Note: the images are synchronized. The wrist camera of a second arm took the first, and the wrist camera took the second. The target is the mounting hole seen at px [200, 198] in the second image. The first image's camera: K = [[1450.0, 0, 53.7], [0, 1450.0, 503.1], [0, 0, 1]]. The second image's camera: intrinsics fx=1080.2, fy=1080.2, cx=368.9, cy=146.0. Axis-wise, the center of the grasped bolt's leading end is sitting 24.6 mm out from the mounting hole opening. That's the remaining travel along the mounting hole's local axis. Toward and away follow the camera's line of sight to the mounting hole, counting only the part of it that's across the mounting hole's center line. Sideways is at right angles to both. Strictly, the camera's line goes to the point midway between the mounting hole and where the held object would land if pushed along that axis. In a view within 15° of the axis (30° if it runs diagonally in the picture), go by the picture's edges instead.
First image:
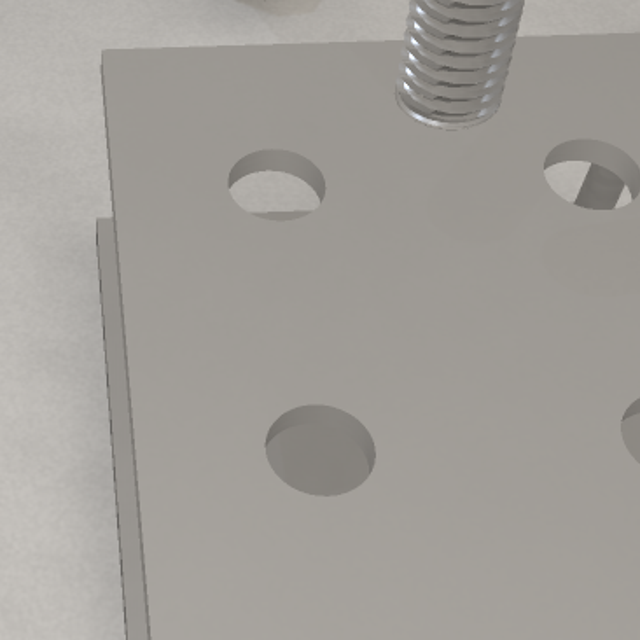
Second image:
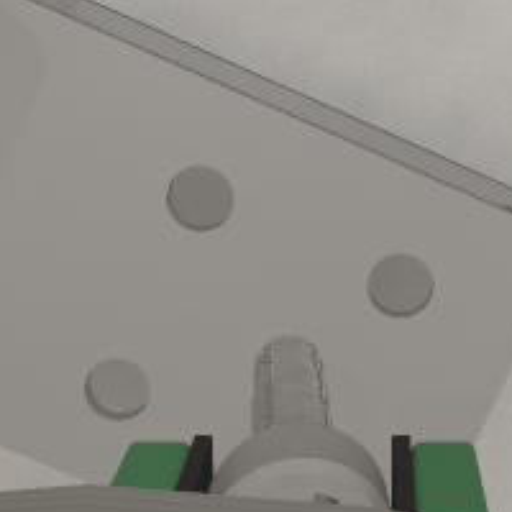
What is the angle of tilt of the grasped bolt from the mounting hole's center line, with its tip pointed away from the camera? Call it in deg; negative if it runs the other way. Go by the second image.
2.3
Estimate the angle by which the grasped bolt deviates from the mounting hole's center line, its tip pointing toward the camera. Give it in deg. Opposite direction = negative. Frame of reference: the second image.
-2.3
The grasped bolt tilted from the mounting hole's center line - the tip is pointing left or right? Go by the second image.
Left
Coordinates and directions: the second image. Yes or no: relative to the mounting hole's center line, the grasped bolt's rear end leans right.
Yes
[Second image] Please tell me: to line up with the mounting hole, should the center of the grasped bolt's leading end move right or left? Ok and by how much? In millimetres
Left, 22.2 mm
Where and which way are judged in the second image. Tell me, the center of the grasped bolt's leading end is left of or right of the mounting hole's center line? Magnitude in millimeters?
Right, 22.2 mm
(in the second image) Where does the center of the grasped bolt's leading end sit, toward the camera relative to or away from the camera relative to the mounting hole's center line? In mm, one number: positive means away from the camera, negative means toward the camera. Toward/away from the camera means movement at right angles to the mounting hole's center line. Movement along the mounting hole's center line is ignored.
11.5
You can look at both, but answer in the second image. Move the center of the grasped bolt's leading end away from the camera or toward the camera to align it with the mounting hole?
Toward
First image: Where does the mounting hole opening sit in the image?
(320, 449)
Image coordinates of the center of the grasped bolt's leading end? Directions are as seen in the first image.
(446, 98)
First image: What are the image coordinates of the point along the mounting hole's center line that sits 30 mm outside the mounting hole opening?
(376, 246)
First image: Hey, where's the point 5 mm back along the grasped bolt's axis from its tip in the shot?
(456, 53)
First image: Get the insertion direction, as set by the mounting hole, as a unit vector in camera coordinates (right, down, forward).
[0.00, 0.52, 0.85]
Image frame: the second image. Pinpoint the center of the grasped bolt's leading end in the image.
(288, 366)
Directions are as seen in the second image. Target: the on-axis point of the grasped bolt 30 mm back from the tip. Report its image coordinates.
(294, 459)
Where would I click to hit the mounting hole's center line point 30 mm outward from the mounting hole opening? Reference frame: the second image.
(165, 244)
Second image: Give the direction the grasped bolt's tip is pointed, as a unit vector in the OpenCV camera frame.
[-0.10, -0.15, 0.98]
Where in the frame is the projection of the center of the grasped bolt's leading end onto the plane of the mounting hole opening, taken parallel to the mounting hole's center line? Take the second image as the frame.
(299, 313)
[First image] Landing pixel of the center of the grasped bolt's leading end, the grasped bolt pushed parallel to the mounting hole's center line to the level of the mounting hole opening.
(394, 272)
